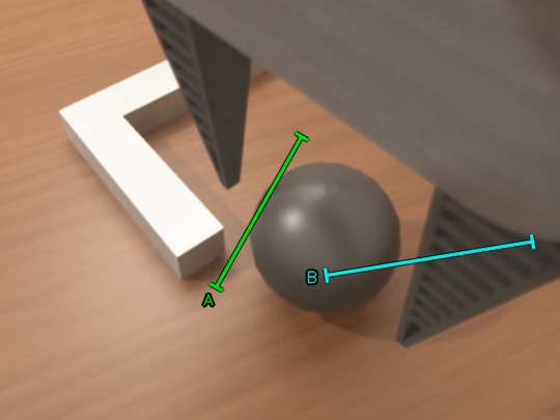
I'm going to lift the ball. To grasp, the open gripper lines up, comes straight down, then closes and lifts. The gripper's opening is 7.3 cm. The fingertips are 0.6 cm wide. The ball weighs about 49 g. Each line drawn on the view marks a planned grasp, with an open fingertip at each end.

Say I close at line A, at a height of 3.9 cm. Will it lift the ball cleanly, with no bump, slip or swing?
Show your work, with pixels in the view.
Open fingertips: [216, 287] and [301, 136]
Way in: clear.
The fingers overlap it by 0.6 cm from their tips.
They meet a corner or a slope.
That's too steep for friction to hold.
Answer: No.
